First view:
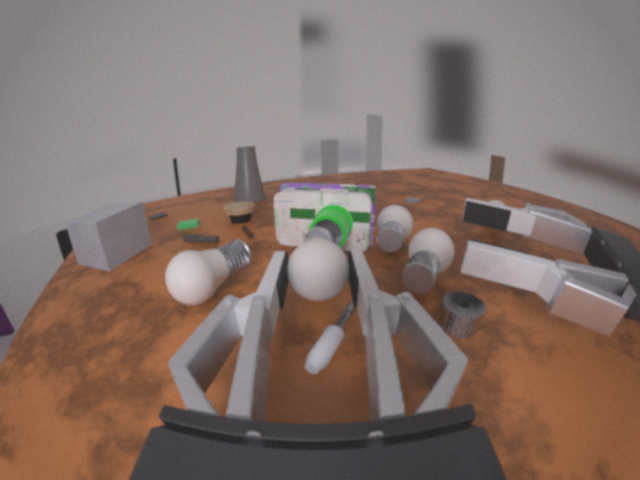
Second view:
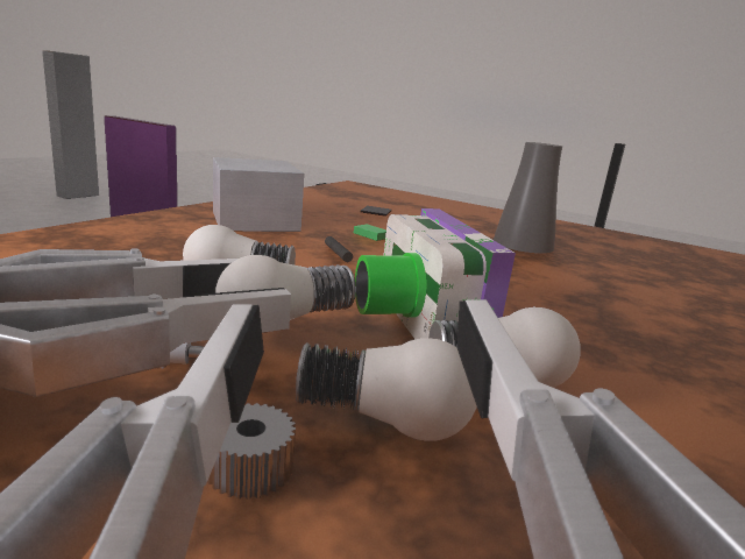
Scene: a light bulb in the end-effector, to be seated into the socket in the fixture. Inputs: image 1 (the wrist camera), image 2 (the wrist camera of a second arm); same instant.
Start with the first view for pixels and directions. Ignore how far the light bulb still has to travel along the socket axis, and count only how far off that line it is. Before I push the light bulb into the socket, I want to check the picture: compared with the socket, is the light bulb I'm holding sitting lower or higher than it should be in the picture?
lower
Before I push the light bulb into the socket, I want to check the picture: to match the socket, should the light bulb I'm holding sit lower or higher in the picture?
higher
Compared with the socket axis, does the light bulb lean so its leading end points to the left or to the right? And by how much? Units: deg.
left, 14°
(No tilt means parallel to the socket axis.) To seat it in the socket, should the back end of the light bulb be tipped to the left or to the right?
left
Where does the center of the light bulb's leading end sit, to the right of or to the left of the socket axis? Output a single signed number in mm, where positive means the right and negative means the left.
-5.4
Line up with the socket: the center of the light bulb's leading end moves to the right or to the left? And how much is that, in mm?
right, 5.4 mm
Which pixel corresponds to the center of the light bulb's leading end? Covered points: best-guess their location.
(318, 240)
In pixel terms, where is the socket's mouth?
(326, 234)
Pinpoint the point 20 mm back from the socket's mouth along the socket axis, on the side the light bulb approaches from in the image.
(321, 242)
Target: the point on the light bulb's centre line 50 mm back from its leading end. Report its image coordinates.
(318, 267)
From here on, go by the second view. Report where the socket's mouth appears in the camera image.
(361, 284)
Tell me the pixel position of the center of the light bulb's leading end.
(346, 286)
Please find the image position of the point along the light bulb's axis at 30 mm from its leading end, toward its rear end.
(297, 290)
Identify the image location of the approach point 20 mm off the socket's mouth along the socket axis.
(327, 284)
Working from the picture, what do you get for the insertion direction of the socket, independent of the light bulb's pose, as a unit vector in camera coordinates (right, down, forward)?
[0.96, 0.01, 0.26]
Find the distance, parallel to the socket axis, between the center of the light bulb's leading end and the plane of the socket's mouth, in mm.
7.6 mm
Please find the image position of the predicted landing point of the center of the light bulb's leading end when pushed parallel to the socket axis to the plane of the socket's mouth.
(359, 286)
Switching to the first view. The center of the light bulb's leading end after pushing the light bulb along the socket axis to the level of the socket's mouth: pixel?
(321, 237)
